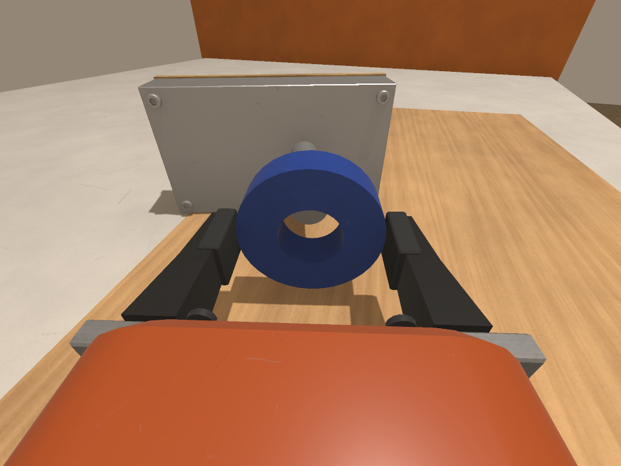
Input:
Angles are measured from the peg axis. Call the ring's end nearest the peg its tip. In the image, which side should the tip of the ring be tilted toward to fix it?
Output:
Left
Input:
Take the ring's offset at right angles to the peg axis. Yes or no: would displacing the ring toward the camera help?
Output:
Yes
